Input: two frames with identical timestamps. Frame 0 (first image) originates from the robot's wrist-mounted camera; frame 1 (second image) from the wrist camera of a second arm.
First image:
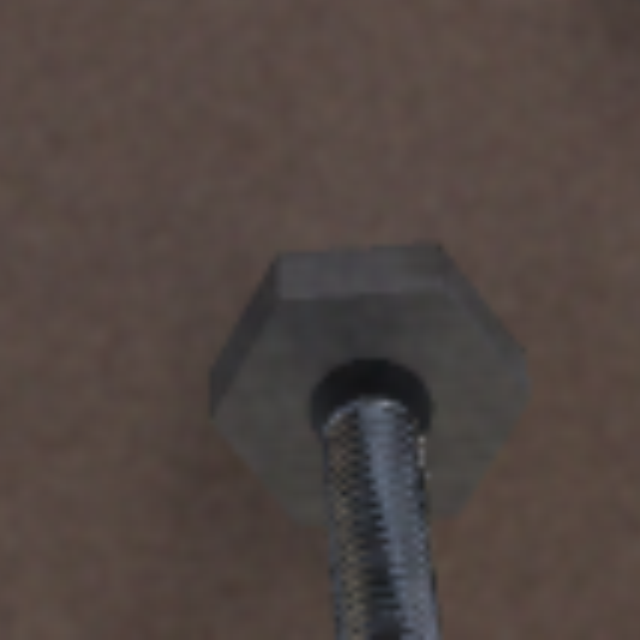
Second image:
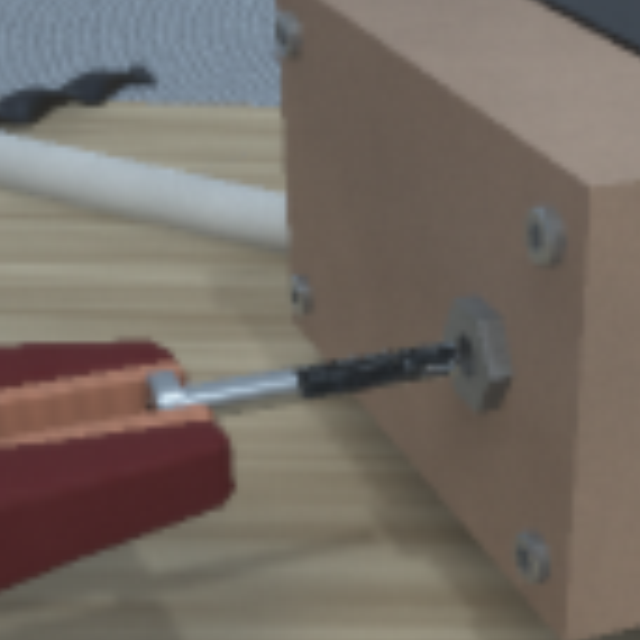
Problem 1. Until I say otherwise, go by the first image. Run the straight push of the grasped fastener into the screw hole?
Yes. It's lined up and straight, so push it straight in.
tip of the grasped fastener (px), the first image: x=371, y=436
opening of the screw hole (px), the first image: x=370, y=410
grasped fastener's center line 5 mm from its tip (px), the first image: x=381, y=559
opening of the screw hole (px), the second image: x=465, y=356
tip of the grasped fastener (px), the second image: x=452, y=357
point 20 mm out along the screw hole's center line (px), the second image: x=232, y=397
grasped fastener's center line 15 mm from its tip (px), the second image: x=278, y=388
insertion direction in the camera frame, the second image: [0.90, -0.21, 0.38]
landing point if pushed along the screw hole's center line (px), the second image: x=465, y=355
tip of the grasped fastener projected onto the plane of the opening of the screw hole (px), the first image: x=369, y=408
